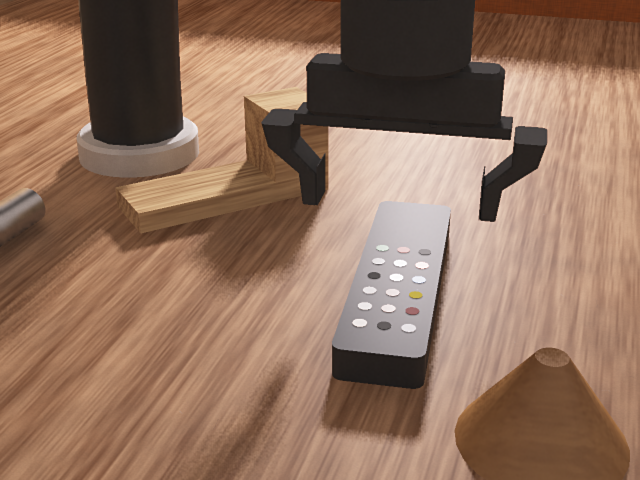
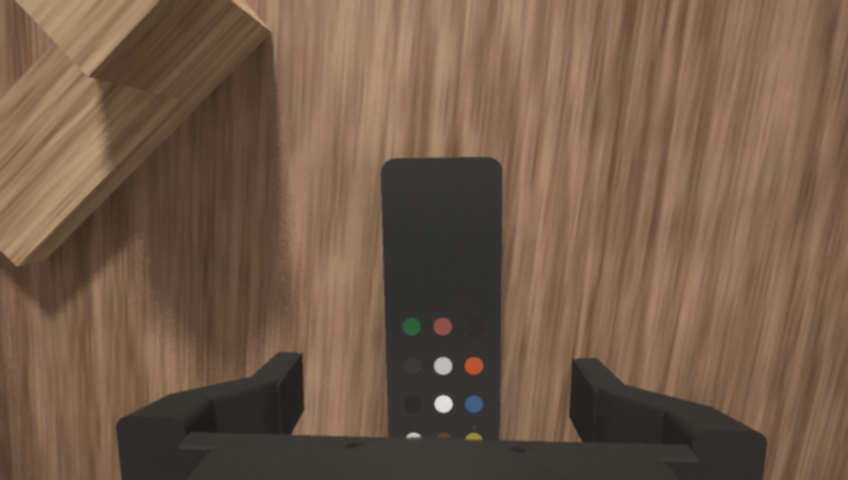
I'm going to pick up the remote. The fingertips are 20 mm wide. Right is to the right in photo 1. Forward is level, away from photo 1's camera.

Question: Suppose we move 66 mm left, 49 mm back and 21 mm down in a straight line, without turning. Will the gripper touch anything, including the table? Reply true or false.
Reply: false
